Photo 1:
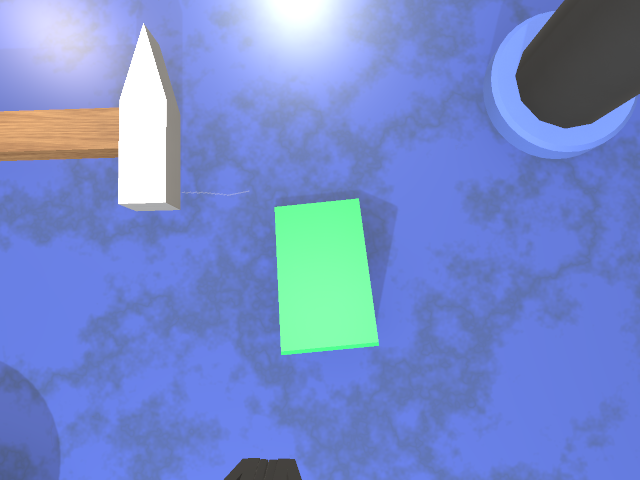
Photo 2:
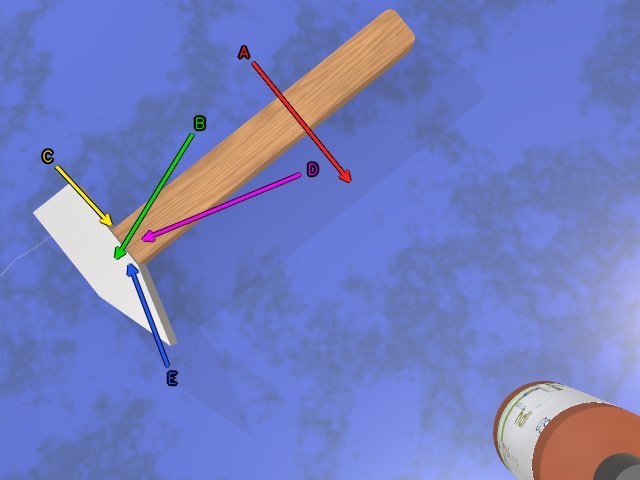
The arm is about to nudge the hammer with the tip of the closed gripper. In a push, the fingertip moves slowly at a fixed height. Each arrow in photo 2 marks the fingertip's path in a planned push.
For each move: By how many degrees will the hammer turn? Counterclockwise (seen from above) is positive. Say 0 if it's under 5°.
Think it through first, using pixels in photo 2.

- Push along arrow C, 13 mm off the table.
Center of mass: (123, 243)
Path: (57, 167) to (109, 223)
Looking along the push, its line passes 2 mm left of the center of mass.
That leaves almost no lever to turn it.
Answer: 0
